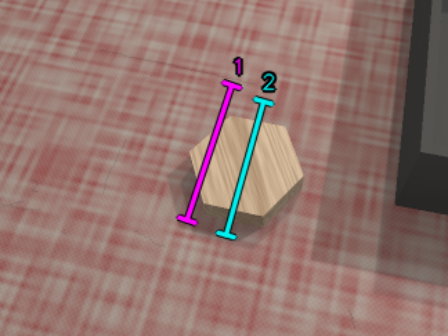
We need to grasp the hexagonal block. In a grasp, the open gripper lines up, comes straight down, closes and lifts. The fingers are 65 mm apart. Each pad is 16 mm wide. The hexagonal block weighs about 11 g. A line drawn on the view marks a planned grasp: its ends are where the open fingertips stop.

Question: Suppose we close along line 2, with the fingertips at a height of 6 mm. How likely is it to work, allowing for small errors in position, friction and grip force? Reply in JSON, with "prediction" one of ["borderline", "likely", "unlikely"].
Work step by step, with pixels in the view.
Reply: Open fingertips: (226, 235) and (263, 101)
Way in: clear.
The fingers overlap it by 6 mm from their tips.
Width at the pads: 41 mm
Once gripped, the pads press on it head-on.
Weight: about 11 g
Center of mass: (246, 170), 1 mm horizontally from the middle of where it's gripped
The pads can hold that.
Answer: {"prediction": "likely"}
